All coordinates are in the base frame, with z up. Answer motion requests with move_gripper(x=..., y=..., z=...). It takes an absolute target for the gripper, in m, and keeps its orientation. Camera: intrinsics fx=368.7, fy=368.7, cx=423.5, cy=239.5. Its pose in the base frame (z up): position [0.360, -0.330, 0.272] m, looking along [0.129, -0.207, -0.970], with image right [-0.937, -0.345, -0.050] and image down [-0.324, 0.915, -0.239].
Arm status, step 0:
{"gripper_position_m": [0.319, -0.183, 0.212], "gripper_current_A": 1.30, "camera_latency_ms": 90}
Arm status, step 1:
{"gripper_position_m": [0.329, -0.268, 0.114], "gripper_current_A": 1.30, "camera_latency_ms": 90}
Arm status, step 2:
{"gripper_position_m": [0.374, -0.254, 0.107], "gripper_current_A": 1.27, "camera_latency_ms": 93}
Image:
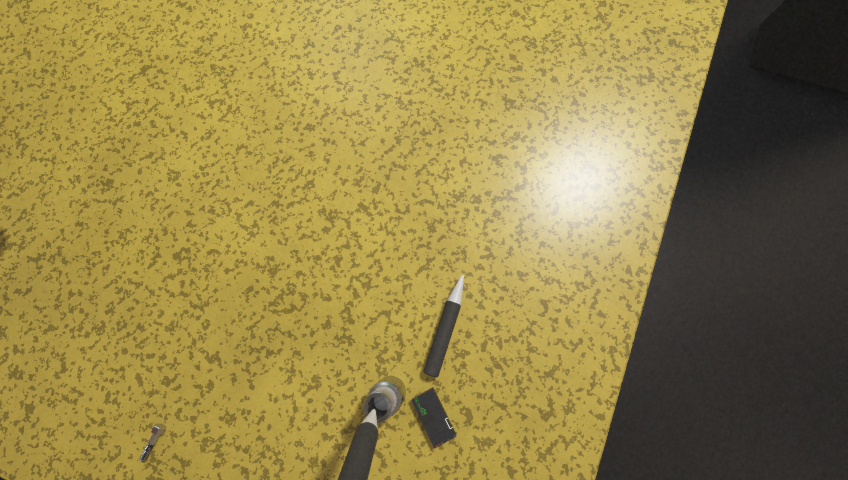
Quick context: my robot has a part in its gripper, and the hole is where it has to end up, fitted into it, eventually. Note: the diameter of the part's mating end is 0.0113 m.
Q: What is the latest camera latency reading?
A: 93 ms
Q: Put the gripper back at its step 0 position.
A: move_gripper(x=0.319, y=-0.183, z=0.212)
